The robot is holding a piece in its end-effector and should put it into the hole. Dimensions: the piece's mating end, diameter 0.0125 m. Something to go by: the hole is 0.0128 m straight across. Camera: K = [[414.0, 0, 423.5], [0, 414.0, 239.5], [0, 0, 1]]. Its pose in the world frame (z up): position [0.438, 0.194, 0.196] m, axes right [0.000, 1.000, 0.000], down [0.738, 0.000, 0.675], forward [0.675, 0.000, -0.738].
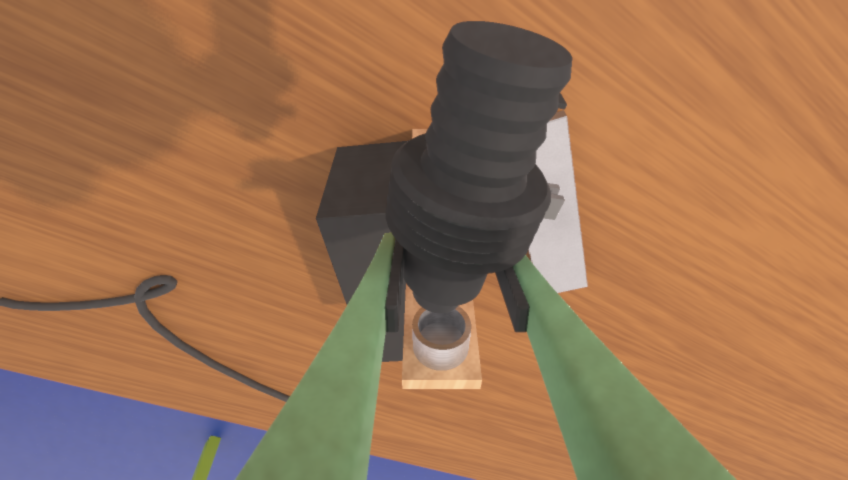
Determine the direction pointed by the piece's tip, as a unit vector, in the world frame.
[0.99, -0.17, -0.01]
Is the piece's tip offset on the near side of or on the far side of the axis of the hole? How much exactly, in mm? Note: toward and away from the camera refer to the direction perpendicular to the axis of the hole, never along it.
0 mm
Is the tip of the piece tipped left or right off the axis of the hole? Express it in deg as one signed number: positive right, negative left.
-9.7
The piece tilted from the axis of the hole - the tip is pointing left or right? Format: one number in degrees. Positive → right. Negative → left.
-9.7
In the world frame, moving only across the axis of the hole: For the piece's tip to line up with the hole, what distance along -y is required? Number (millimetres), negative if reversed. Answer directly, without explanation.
-2
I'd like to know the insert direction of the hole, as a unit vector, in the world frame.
[1.00, 0.00, 0.00]
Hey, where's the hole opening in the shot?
[441, 324]
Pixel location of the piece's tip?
[436, 293]
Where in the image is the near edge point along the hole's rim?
[441, 344]
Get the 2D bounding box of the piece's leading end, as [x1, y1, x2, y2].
[413, 275, 460, 313]
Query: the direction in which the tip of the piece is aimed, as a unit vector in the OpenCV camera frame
[-0.17, 0.72, 0.67]
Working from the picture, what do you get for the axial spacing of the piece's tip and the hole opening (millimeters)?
13
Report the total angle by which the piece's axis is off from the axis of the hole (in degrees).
9.7
